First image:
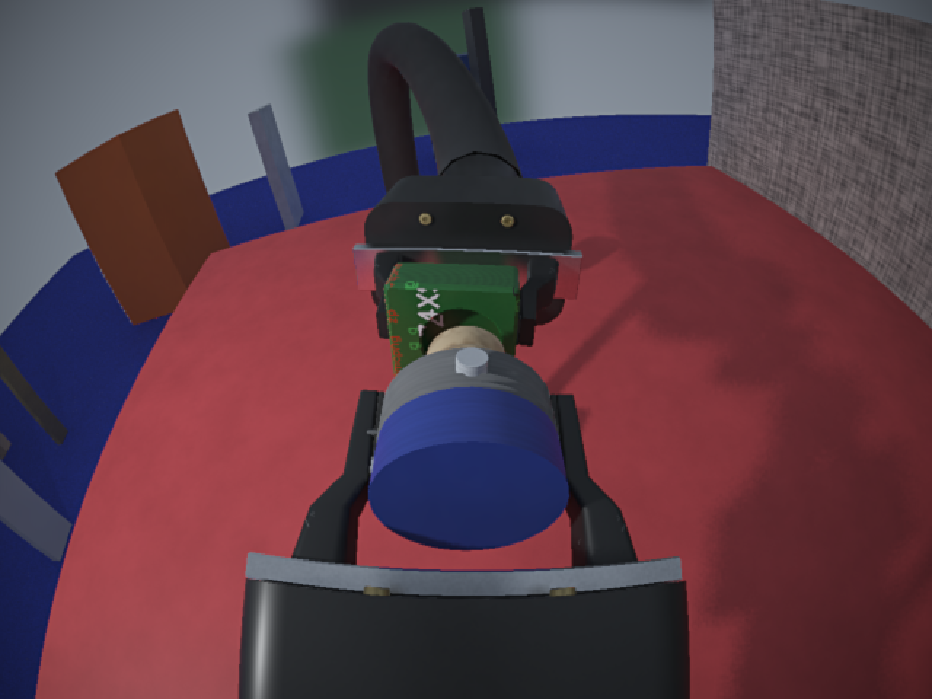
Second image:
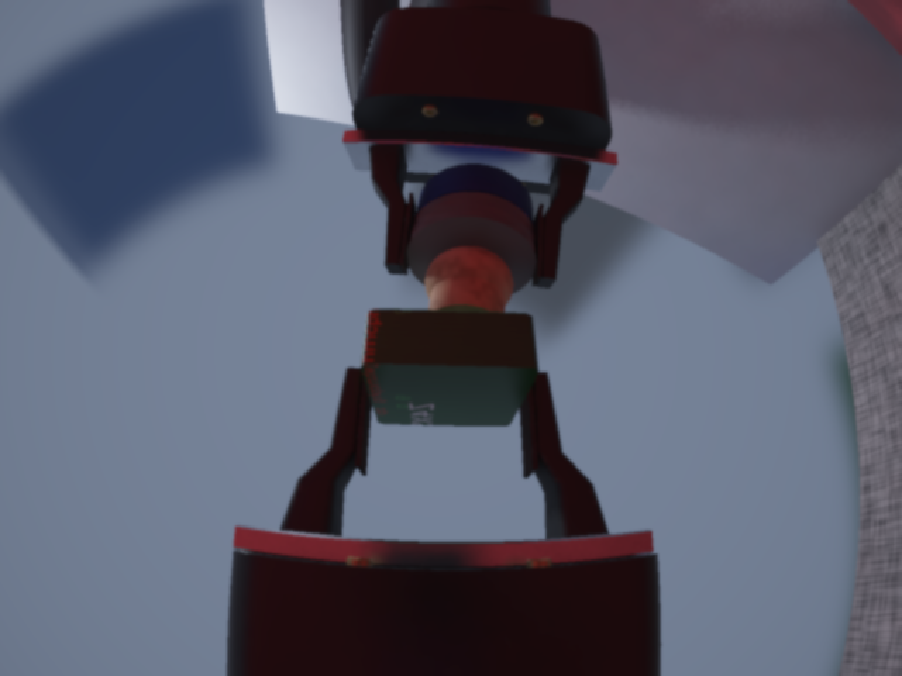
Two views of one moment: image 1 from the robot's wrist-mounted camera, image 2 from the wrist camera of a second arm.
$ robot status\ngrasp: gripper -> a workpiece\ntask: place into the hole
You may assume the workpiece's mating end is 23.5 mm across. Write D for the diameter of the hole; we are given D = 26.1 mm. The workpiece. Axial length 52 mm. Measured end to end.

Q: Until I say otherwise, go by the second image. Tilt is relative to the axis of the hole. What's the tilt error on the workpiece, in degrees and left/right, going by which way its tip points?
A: 6° left
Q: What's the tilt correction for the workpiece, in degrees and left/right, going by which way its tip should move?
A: 6° right
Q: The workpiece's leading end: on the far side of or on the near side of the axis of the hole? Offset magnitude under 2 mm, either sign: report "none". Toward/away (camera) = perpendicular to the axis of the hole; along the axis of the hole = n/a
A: Far side
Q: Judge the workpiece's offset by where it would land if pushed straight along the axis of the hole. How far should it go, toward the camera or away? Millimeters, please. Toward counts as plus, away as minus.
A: +2.8 mm
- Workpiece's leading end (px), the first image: [466, 356]
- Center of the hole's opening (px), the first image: [461, 345]
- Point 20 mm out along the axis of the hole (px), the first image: [455, 385]
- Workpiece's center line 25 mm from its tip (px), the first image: [467, 417]
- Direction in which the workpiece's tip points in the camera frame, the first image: [0.01, -0.62, 0.78]
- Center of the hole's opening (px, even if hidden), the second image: [458, 348]
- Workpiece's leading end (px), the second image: [465, 325]
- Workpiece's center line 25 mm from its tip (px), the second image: [471, 262]
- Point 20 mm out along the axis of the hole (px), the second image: [458, 292]
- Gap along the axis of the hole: 9.6 mm
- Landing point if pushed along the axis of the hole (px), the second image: [465, 353]
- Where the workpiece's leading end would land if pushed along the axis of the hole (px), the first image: [468, 338]
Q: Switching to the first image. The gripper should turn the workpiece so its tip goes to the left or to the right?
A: So the tip goes to the right.
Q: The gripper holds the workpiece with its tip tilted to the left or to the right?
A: The tip is tilted to the left.
